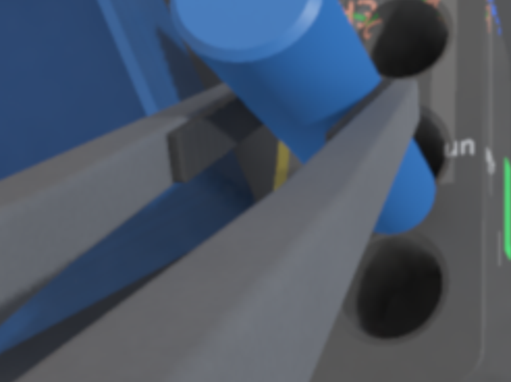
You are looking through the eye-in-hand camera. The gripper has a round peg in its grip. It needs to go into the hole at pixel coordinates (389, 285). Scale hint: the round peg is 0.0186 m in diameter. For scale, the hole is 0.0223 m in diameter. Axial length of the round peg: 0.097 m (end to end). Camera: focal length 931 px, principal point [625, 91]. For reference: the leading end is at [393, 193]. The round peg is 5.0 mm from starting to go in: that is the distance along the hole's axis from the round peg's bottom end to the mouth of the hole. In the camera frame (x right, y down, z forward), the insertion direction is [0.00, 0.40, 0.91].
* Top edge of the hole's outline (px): [394, 234]
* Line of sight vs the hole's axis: 18.3°
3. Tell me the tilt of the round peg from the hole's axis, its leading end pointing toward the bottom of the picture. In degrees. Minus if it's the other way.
-2.6
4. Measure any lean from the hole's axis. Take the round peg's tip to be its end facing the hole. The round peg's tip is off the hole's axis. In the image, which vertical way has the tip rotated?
Up
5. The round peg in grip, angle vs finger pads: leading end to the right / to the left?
Left
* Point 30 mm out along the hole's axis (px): [352, 250]
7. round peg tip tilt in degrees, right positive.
-2.5
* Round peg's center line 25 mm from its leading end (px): [368, 160]
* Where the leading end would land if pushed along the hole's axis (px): [398, 200]
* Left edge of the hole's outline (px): [338, 285]
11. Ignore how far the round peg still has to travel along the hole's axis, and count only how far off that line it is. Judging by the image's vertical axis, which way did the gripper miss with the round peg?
Up
